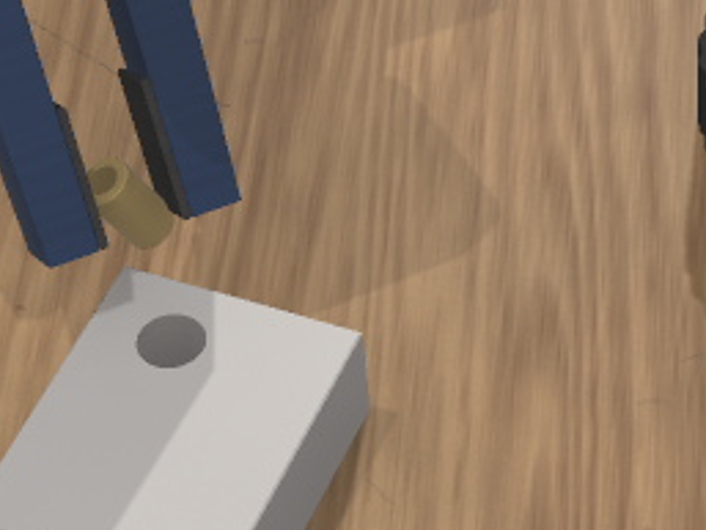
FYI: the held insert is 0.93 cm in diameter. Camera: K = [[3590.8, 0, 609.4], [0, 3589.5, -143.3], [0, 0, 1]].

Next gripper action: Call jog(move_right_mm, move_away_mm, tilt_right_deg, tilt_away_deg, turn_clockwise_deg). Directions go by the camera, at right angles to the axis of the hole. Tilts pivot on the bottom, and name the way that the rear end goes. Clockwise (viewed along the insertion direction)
jog(0.3, -24.0, 25, 5, 0)
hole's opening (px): (171, 341)
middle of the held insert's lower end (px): (151, 226)
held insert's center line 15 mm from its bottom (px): (107, 184)
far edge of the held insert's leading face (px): (147, 205)
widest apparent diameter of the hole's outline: 71 px
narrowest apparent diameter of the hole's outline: 53 px
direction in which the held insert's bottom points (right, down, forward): [0.42, 0.56, 0.72]
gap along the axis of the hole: 3 mm
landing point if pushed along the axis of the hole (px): (153, 238)
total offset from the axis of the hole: 24 mm
